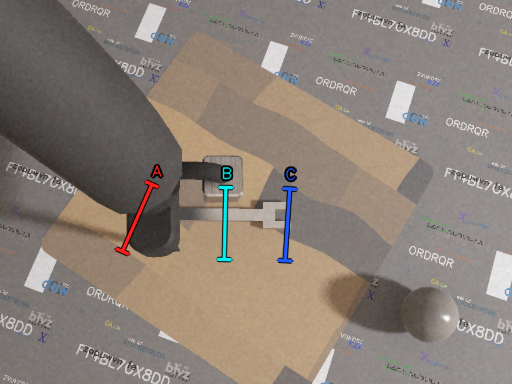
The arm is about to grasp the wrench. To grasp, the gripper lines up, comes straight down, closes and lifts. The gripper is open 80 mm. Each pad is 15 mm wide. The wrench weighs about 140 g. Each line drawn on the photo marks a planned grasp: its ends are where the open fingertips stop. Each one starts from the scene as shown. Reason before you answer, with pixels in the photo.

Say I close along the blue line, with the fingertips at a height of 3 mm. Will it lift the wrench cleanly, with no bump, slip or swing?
Open fingertips: (285, 260) and (289, 188)
Way in: clear.
The fingers overlap it by 5 mm from their tips.
Width at the pads: 28 mm
Once gripped, the pads press on it head-on.
Weight: about 140 g
Center of mass: (225, 215), 68 mm horizontally from the middle of where it's gripped
The pads can hold that.
Answer: Yes.

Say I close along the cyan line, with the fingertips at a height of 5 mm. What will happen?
Open fingertips: (224, 259) and (225, 187)
Way in: clear.
The fingers overlap it by 3 mm from their tips.
Width at the pads: 12 mm
Once gripped, the pads press on it head-on.
Weight: about 140 g
Center of mass: (225, 215), 0 mm horizontally from the middle of where it's gripped
The pads can hold that.
Answer: It's held firmly, and lifts cleanly.
